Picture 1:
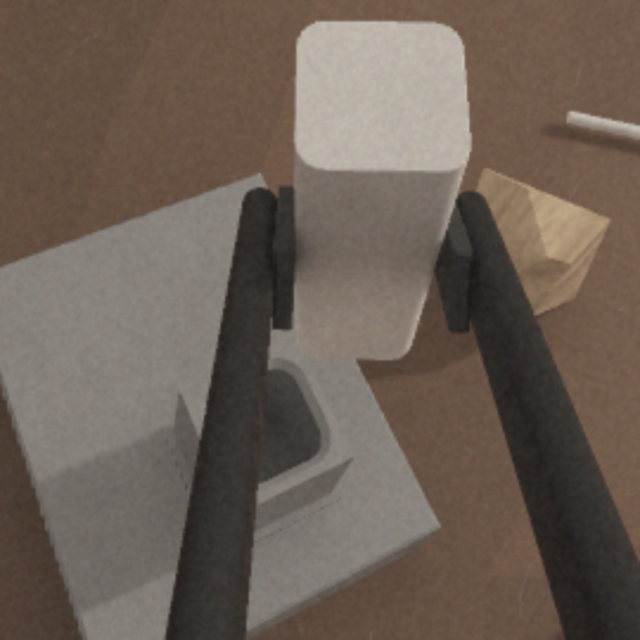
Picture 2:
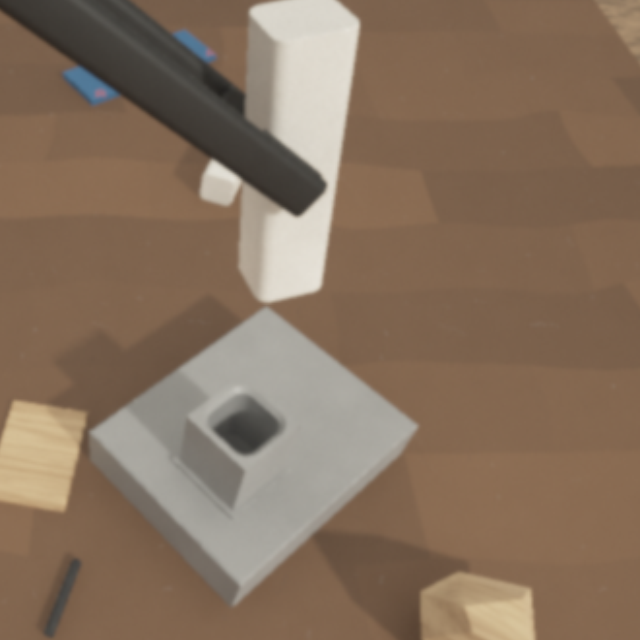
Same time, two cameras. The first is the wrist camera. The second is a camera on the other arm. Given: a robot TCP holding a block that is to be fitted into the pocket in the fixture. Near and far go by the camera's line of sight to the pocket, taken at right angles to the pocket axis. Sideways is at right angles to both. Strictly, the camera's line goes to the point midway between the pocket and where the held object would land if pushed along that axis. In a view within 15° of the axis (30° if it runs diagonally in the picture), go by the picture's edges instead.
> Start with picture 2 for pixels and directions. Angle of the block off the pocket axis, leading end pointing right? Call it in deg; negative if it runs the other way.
+8
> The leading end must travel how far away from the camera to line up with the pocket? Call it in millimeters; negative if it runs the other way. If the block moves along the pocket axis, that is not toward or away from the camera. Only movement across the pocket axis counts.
+7.2
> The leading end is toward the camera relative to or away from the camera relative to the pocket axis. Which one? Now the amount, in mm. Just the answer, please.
toward, 7.2 mm
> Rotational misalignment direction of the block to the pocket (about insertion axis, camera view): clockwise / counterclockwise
clockwise
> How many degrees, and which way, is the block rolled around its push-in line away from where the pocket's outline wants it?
27° clockwise.
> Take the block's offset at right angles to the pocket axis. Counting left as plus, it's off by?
1.9 mm
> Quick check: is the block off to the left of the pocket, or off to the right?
It's off to the left.
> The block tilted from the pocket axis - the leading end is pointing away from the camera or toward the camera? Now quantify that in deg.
toward, 4°
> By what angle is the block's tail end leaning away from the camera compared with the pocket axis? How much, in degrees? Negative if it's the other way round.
+4
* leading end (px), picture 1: (353, 302)
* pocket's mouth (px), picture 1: (265, 422)
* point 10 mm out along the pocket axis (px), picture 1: (271, 408)
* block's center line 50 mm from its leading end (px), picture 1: (371, 163)
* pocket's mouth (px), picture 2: (244, 420)
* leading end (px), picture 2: (279, 275)
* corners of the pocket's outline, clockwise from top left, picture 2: (201, 417), (243, 385), (287, 423), (245, 457)
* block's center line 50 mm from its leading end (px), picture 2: (295, 96)
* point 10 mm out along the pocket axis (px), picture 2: (248, 404)
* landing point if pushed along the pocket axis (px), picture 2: (234, 434)
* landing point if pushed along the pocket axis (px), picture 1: (288, 449)
